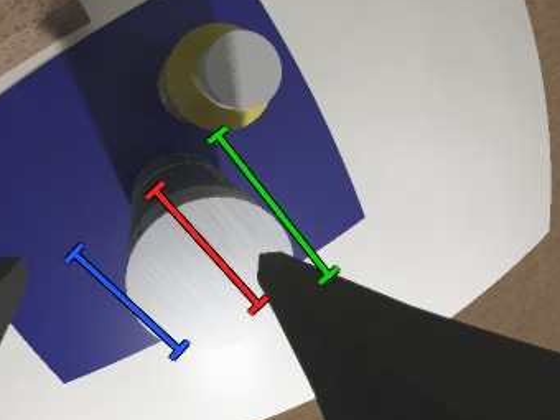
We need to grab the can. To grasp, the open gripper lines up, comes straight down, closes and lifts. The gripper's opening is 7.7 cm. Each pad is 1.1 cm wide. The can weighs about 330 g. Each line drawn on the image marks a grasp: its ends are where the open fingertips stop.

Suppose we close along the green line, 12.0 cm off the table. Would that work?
No
